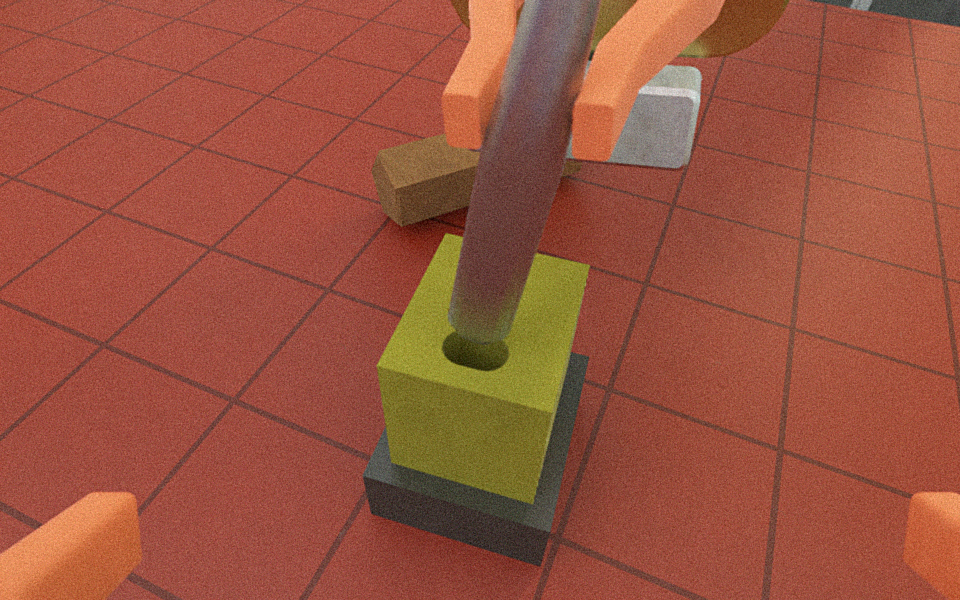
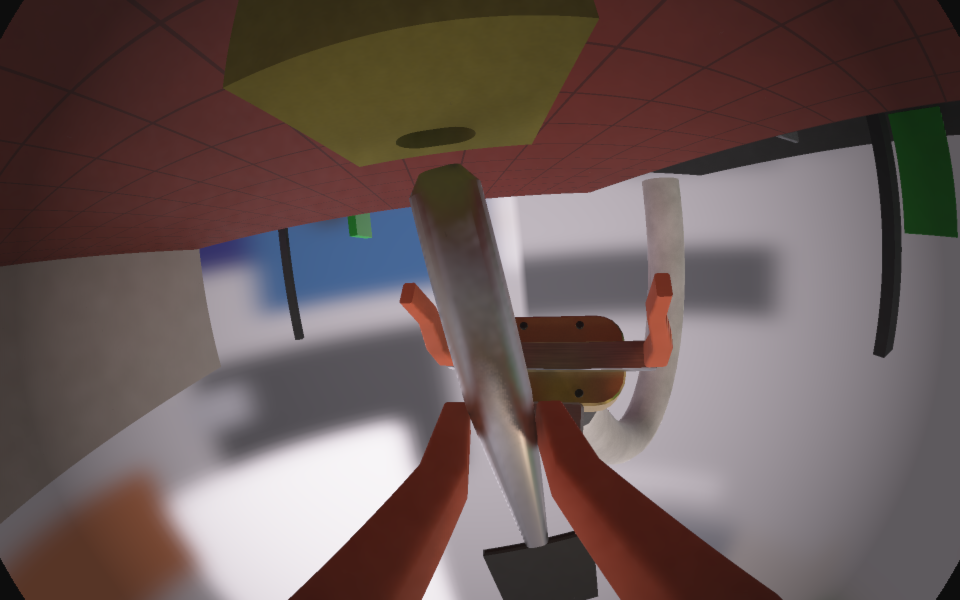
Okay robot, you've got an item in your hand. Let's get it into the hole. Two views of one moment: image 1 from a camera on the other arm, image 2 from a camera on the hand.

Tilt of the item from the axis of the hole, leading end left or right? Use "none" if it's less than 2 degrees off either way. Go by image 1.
left

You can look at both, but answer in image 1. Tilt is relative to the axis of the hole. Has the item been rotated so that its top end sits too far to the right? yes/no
yes

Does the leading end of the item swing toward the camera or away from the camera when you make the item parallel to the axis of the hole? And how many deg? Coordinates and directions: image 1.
1 degree toward

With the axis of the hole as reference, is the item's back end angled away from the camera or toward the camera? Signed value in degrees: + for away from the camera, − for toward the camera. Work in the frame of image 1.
-1
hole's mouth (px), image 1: (475, 349)
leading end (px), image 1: (476, 332)
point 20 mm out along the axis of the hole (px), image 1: (477, 287)
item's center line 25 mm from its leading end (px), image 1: (497, 250)
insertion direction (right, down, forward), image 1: [-0.03, 0.69, 0.73]
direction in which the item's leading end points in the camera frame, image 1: [-0.17, 0.66, 0.74]
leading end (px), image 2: (439, 170)
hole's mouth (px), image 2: (435, 138)
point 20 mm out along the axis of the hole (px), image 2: (446, 240)
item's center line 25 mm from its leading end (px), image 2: (472, 297)
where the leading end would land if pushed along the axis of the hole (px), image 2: (436, 138)
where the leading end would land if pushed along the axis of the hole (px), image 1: (475, 351)

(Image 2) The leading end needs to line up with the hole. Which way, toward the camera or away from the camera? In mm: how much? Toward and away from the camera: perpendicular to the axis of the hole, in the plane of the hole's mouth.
0.4 mm toward

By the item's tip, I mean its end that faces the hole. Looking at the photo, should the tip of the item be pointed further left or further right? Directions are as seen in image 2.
It should be pointed further right.
